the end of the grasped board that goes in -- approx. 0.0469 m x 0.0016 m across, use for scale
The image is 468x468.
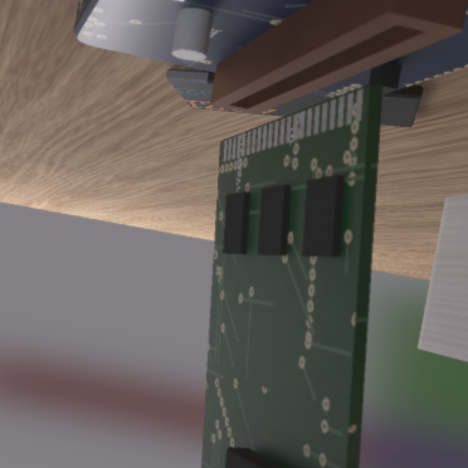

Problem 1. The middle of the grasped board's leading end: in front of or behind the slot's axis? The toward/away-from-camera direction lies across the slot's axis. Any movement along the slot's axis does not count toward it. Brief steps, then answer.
Leading end at (284, 118), slot at (304, 77)
Gap along the axis ≈ 4.9 mm
Pushed straight in, it lands at (290, 84)
Its miss has a component of 8.6 px away from the viewer
Scale that way ≈ 1.94 px/mm
Offset = 8.6 / 1.94 = 4.4 mm
Answer: Behind

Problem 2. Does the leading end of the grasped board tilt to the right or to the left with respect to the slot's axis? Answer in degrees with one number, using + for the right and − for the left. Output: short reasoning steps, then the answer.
Leading end at (284, 118)
30 mm back along its center line: (271, 326)
If it were straight, that would be at (247, 323)
The difference has a component of 24.7 px to the right
At about 7.21 px/mm, that's 24.7 / 7.21 = 3.4 mm
Its back end leans asin(3.4 / 30) = 7° that way, so its leading end points to the left
Answer: -7

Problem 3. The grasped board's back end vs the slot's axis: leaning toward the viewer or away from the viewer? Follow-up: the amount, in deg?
Away, 2°
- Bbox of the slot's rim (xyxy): [228, 24, 426, 109]
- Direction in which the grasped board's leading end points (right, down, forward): [0.05, -1.00, -0.02]
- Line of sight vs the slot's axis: 75°
